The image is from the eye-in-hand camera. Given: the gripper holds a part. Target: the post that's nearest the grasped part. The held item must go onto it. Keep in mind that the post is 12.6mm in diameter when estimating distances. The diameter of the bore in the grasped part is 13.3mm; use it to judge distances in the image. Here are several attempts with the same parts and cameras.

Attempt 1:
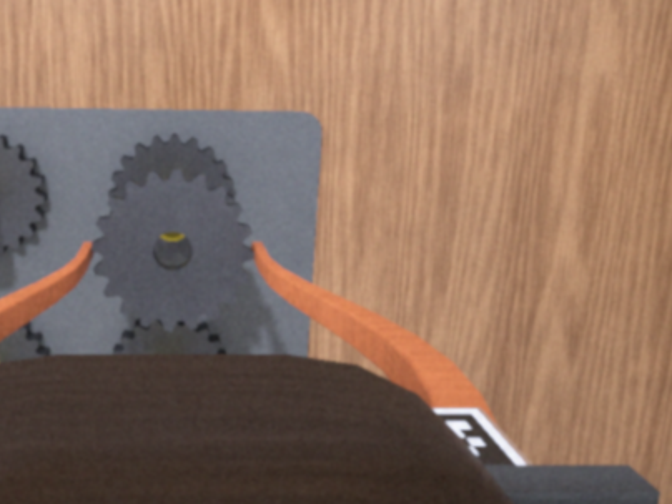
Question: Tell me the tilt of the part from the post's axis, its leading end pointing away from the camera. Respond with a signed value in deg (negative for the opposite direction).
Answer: 8
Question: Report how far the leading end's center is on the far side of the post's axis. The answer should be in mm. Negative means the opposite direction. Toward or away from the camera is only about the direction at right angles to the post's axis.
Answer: 6

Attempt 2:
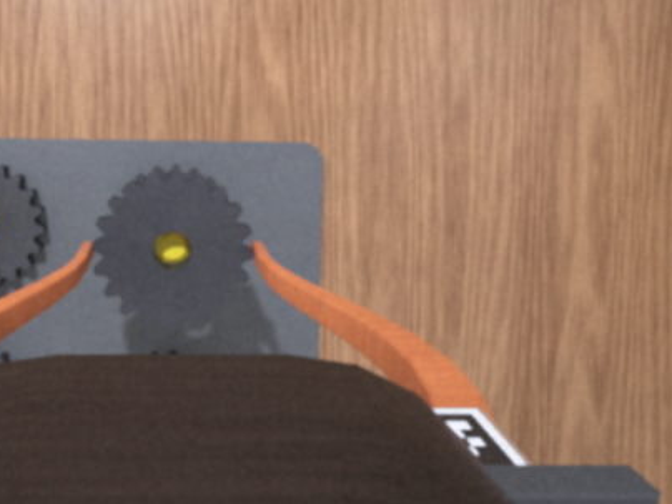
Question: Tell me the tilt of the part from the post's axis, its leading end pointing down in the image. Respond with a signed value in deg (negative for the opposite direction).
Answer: 0
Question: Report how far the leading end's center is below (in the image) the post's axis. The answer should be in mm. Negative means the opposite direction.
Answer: 0

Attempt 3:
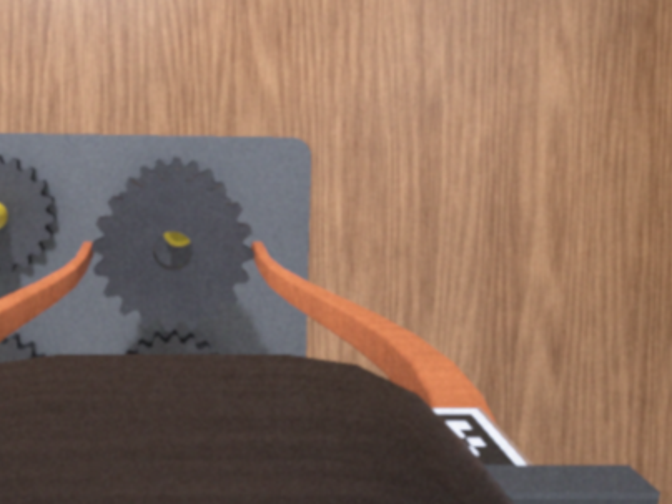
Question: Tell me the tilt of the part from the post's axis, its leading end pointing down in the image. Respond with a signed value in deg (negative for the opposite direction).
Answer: 0
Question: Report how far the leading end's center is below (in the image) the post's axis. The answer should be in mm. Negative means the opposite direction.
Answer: 3

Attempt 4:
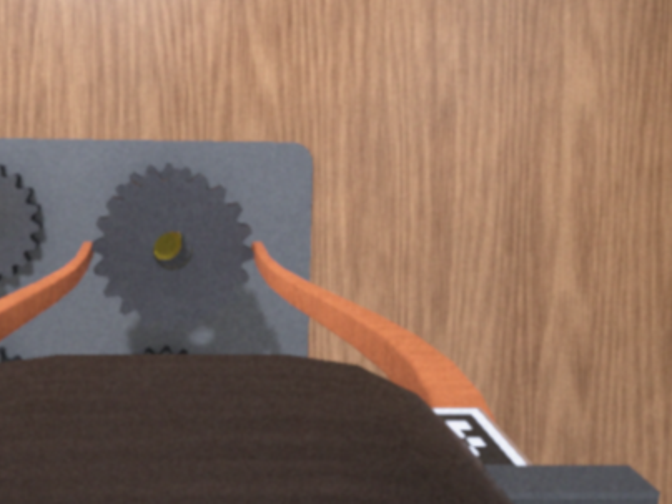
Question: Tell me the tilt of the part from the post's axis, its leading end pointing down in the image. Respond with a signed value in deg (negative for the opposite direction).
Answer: 0
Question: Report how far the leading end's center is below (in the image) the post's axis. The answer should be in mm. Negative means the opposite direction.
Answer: 0
